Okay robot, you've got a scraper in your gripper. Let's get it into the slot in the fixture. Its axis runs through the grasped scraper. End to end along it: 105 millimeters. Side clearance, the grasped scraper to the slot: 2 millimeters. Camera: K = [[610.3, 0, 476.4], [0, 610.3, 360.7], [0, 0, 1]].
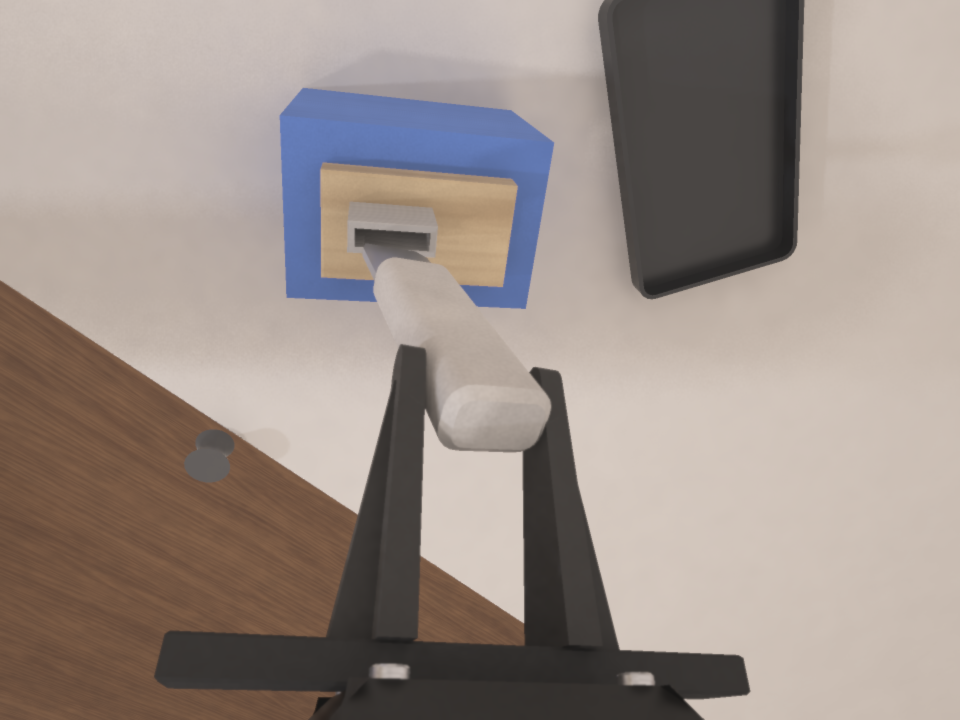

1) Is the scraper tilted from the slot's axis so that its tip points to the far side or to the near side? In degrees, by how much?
Far side, 1°
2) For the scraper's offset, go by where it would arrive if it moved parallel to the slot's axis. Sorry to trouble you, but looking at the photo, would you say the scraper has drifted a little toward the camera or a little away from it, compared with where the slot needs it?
away
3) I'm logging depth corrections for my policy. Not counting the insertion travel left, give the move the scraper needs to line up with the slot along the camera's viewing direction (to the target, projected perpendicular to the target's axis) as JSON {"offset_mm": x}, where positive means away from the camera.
{"offset_mm": -2.1}
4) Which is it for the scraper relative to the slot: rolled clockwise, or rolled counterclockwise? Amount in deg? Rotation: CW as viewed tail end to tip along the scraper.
Clockwise, 9°
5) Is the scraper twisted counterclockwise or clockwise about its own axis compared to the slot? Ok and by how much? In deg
Clockwise, 9°
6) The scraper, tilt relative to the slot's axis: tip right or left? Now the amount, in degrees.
Left, 9°
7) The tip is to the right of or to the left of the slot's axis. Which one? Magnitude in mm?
Left, 0.9 mm
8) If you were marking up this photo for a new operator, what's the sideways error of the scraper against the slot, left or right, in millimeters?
Left, 0.9 mm
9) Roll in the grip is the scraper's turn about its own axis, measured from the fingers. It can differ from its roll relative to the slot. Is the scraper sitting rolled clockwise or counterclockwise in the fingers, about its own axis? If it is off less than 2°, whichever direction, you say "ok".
ok
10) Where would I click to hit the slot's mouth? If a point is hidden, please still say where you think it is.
(392, 239)
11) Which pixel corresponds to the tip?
(390, 249)
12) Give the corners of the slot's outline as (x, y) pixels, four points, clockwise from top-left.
(354, 228), (430, 233), (429, 251), (354, 246)
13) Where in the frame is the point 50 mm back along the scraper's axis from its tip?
(427, 308)
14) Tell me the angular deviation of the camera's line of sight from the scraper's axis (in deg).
20°
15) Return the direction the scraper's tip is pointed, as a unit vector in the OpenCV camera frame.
[-0.30, -0.46, 0.83]
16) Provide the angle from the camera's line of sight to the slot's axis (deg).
19°
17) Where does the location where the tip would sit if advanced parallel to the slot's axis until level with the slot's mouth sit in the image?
(390, 246)
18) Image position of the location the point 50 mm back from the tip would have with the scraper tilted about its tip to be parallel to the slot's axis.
(395, 316)
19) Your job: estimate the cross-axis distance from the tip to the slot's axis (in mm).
2.3 mm
